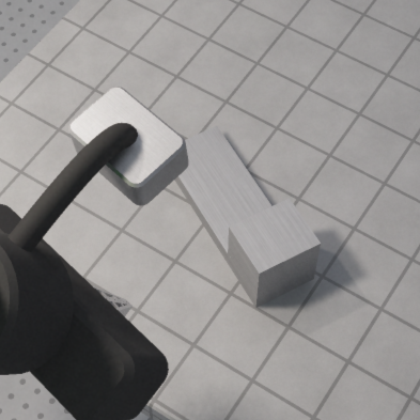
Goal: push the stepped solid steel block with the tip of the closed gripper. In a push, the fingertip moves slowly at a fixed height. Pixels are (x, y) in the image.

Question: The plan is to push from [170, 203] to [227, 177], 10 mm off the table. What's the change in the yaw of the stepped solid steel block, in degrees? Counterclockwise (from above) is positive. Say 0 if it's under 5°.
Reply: -25
